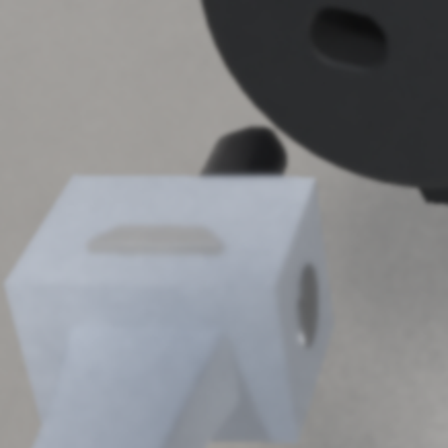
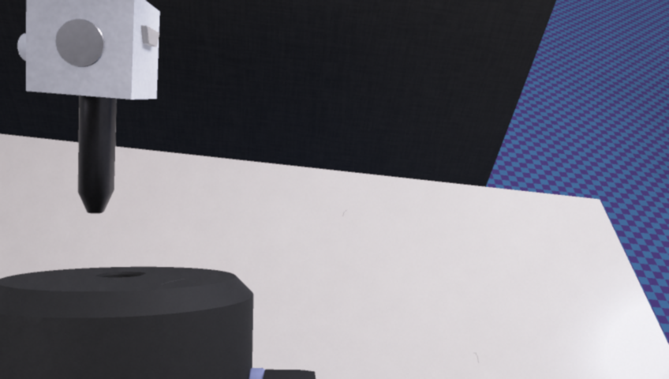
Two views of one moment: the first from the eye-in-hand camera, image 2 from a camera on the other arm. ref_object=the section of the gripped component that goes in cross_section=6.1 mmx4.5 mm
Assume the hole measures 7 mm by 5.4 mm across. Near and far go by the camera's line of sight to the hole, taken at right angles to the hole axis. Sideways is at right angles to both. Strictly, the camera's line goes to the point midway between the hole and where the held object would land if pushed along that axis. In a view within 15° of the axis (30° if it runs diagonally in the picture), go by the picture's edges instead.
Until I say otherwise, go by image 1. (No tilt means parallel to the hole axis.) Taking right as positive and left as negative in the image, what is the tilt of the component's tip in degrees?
-7°
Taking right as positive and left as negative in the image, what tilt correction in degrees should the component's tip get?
7°
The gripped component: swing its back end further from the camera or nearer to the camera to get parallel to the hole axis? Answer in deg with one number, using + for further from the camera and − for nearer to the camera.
9
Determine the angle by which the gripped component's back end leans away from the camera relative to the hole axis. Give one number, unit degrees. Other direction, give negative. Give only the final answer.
-9
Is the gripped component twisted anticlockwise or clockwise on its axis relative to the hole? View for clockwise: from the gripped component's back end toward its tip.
anticlockwise
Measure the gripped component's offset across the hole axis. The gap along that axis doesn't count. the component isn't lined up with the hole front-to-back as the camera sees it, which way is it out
back, away from the camera
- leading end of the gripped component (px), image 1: (259, 137)
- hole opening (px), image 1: (346, 39)
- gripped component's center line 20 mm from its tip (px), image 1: (198, 272)
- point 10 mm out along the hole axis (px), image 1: (301, 98)
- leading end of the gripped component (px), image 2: (95, 211)
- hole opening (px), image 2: (121, 274)
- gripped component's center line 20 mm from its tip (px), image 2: (98, 76)
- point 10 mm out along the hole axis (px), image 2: (123, 204)
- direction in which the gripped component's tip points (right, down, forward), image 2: [-0.08, 0.99, 0.15]
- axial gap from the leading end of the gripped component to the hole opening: 8.9 mm
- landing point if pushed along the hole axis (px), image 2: (94, 270)
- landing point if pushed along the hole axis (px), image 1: (300, 85)
